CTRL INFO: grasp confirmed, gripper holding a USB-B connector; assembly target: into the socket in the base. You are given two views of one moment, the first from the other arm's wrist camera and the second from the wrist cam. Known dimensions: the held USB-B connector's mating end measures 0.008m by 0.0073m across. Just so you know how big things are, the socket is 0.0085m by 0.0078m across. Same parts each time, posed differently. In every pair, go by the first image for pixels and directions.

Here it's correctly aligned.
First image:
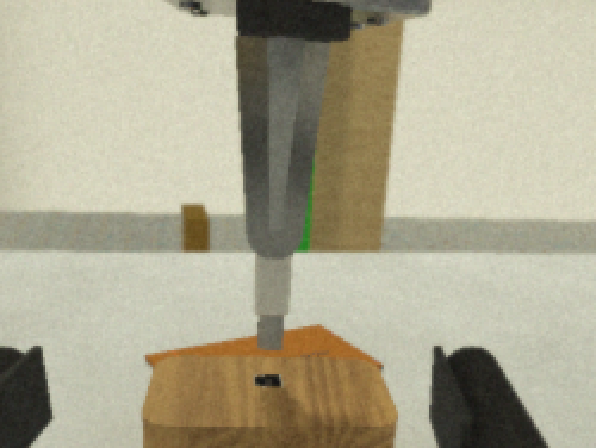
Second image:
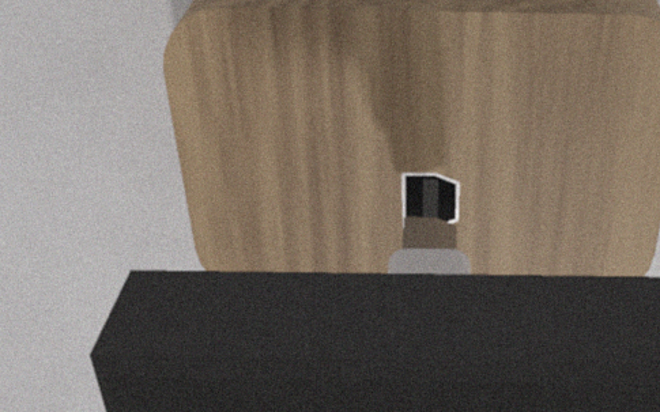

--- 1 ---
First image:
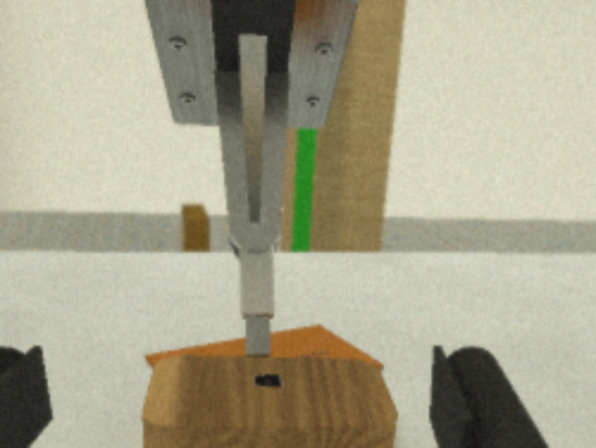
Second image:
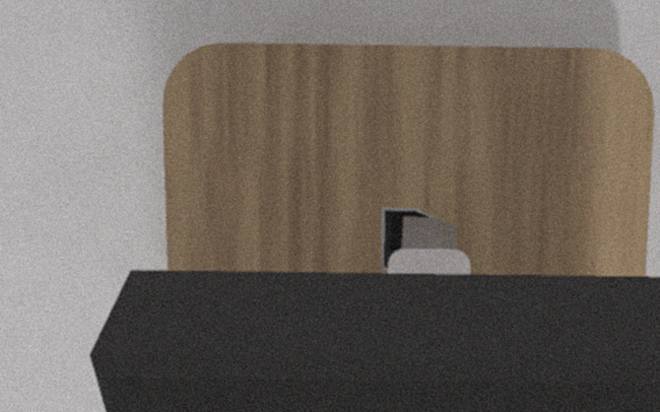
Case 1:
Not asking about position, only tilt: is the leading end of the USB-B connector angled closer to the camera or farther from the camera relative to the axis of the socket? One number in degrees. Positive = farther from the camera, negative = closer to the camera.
-30
